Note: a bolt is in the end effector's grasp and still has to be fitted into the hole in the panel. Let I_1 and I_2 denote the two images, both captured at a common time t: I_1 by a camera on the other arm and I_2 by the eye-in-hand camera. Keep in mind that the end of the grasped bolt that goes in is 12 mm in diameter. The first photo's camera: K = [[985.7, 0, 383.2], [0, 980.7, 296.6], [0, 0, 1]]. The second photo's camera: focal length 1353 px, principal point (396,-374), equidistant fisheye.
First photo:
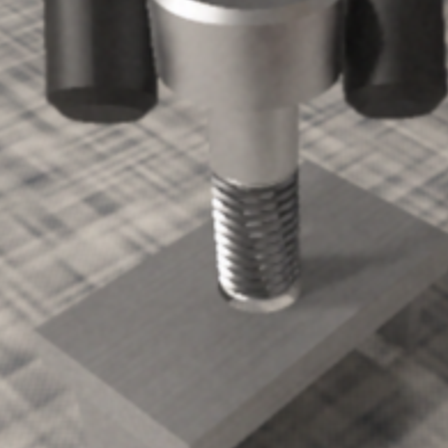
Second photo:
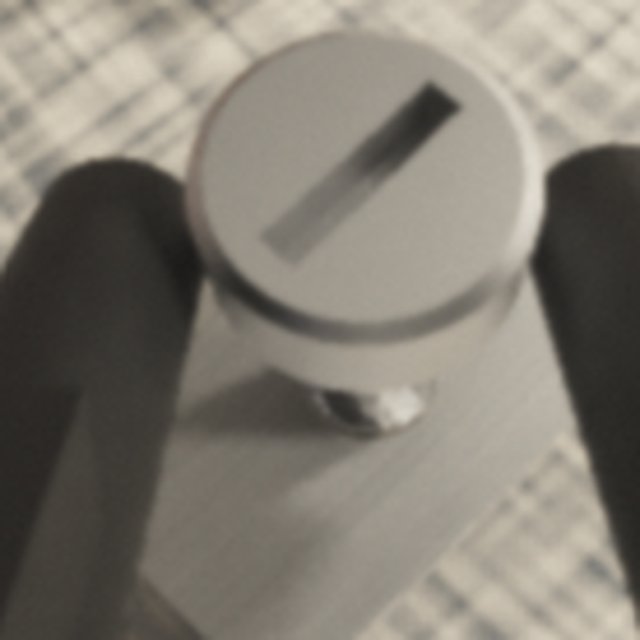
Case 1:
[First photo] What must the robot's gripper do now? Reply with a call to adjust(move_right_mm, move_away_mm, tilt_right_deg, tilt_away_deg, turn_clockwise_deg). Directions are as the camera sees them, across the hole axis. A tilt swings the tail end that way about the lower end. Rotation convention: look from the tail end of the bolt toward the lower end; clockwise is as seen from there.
adjust(0.1, 0.0, 0, 0, 0)
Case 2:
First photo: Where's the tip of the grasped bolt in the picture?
(259,277)
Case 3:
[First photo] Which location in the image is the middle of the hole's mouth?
(260,283)
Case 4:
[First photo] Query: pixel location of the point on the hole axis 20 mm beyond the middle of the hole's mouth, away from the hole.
(256,172)
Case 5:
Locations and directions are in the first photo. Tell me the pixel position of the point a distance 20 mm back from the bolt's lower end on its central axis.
(255,165)
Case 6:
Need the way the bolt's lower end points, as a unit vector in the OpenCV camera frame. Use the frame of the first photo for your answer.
[-0.05, 0.74, 0.68]
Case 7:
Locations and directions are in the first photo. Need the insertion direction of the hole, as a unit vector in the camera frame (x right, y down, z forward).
[-0.05, 0.74, 0.68]
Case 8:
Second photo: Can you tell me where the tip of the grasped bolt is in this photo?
(370,375)
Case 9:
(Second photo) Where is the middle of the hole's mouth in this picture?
(369,378)
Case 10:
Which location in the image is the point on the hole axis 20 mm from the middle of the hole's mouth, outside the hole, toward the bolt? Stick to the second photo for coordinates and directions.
(367,313)
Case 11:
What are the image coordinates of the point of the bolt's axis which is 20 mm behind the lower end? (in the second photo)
(368,308)
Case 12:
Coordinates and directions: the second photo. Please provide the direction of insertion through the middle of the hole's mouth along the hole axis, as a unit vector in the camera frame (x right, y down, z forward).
[-0.01, 0.74, 0.67]
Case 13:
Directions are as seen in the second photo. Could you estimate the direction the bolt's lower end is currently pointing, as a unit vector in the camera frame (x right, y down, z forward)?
[-0.01, 0.74, 0.67]
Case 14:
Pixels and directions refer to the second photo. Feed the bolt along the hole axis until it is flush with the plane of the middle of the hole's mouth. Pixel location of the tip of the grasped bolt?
(370,378)
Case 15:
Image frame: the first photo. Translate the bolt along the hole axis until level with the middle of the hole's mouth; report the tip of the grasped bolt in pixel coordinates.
(260,283)
